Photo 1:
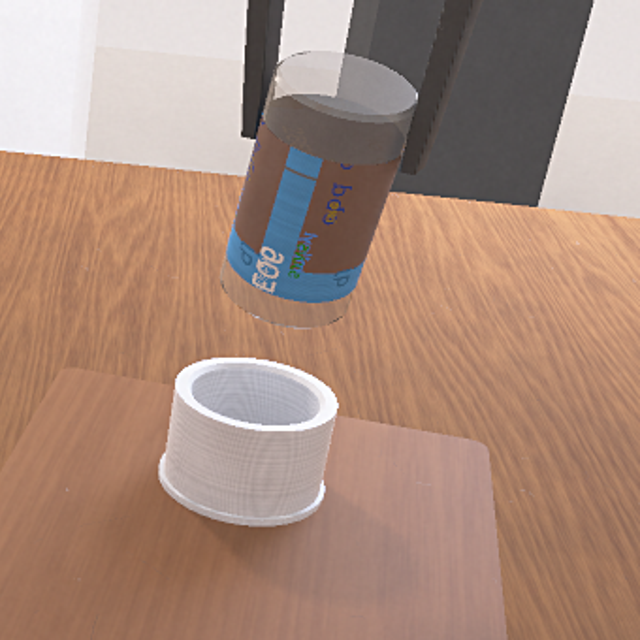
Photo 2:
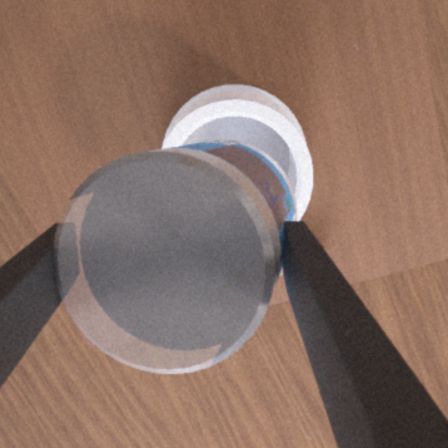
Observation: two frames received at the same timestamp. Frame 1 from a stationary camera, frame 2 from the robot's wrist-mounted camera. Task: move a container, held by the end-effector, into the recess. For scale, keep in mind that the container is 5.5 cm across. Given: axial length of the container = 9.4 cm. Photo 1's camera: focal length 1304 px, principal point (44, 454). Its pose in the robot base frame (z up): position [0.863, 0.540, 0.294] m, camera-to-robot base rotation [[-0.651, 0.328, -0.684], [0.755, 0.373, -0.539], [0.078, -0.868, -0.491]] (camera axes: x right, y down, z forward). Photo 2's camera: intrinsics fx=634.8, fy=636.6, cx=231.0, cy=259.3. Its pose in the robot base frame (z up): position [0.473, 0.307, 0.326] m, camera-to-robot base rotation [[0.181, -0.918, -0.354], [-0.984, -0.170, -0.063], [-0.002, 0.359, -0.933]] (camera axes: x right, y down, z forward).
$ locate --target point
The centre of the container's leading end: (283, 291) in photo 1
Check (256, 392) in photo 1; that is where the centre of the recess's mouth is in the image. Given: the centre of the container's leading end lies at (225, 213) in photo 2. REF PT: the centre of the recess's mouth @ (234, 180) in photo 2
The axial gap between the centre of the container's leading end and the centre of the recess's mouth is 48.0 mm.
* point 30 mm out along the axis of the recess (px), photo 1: (267, 329)
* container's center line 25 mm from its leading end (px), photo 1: (299, 241)
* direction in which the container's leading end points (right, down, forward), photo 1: [-0.13, 0.74, 0.66]
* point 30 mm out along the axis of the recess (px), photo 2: (234, 198)
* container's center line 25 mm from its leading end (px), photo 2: (213, 223)
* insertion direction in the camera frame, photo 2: [0.00, -0.36, 0.93]
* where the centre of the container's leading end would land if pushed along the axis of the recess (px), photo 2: (226, 182)
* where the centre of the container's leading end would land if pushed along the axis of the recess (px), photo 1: (264, 394)
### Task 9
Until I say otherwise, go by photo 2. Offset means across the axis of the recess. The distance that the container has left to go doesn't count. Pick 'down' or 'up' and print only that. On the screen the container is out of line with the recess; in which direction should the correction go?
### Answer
up
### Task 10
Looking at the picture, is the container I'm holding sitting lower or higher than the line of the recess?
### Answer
lower
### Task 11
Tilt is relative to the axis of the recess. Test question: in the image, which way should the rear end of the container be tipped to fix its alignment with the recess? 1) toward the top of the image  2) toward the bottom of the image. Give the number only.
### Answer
2
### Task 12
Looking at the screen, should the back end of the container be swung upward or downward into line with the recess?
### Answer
downward
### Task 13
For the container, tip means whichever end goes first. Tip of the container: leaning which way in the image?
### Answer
Right
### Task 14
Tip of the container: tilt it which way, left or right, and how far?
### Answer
9° to the left
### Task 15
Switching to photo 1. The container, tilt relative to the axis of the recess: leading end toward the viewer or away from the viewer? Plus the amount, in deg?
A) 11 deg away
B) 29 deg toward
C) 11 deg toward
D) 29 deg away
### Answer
A
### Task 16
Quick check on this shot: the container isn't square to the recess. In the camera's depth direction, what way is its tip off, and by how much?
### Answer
Away from the camera, 11°
